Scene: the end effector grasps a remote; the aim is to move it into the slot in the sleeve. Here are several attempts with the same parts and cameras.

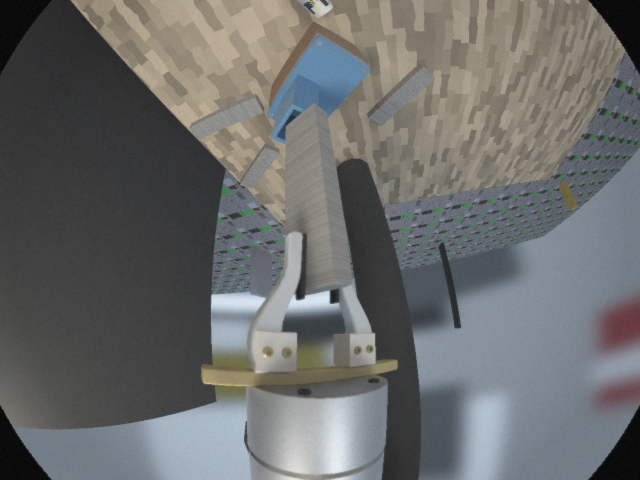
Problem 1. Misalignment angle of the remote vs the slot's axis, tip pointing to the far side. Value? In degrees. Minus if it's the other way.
-3
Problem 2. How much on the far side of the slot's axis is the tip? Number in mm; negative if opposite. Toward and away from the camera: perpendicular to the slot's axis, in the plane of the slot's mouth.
-19.7
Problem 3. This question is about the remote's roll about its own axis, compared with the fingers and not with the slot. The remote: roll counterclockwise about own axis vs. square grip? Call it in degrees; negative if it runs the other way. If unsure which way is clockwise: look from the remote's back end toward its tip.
-15
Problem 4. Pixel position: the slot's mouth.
(293, 127)

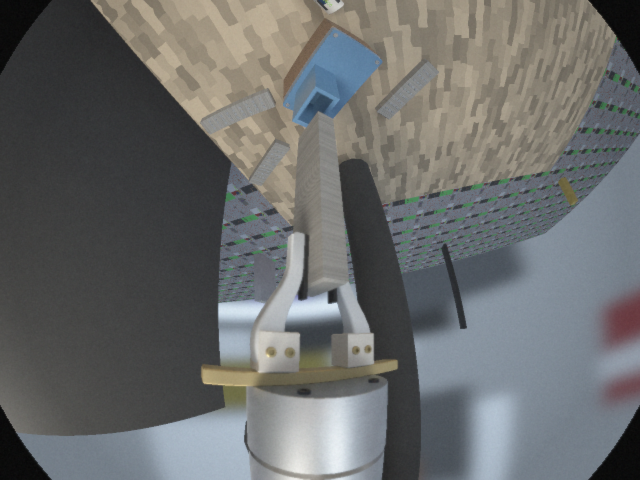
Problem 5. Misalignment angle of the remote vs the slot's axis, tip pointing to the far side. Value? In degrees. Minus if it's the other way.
0
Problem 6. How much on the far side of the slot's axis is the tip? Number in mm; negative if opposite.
0.2
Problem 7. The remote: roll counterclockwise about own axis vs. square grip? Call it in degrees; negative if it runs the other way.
0
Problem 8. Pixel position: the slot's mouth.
(315, 110)

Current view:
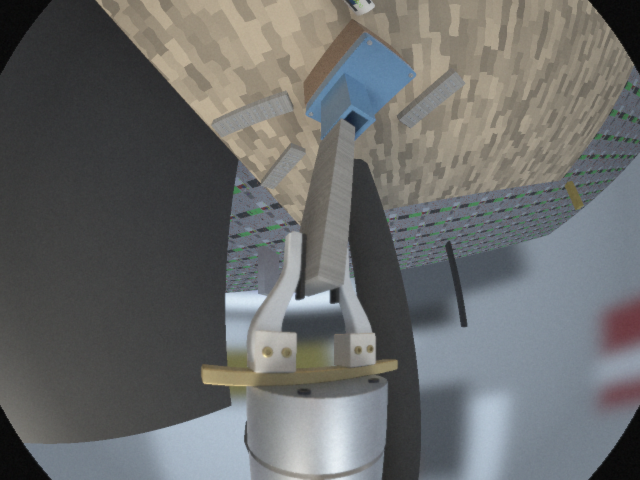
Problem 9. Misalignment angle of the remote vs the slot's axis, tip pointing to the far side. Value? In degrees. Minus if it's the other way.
6
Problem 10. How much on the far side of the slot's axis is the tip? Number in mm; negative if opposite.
2.4
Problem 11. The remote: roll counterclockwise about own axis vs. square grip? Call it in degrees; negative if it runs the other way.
0
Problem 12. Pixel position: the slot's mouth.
(347, 129)

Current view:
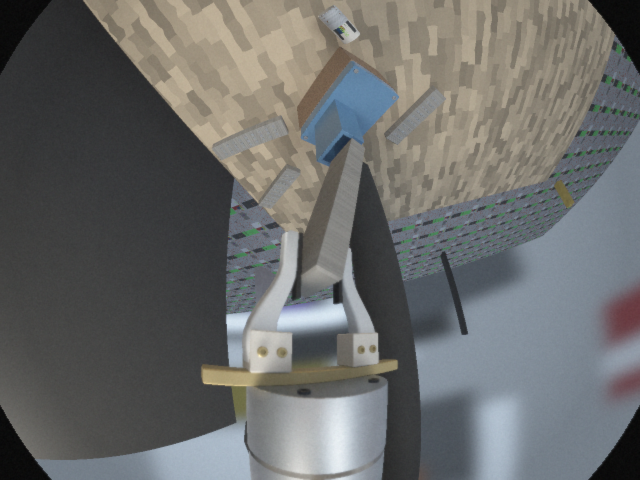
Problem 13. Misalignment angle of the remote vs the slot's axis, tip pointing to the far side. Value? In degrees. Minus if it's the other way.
13
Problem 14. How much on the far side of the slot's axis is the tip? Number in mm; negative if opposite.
-6.5
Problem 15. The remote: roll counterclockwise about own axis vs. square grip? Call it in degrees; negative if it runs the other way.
0
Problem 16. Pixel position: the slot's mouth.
(339, 151)
